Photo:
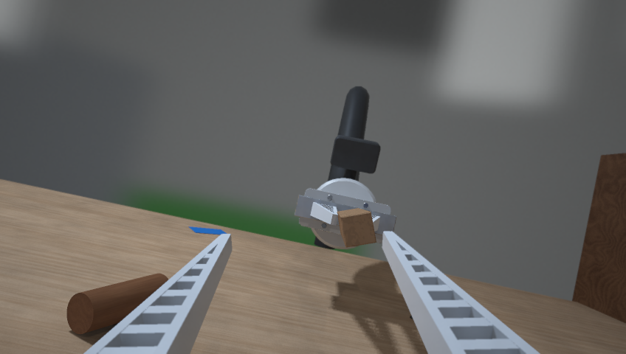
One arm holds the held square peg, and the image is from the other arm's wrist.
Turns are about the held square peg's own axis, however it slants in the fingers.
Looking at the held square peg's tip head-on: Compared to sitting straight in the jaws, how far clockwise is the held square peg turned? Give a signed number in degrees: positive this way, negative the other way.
-22
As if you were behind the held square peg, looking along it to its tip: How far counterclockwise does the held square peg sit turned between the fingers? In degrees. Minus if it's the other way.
-22
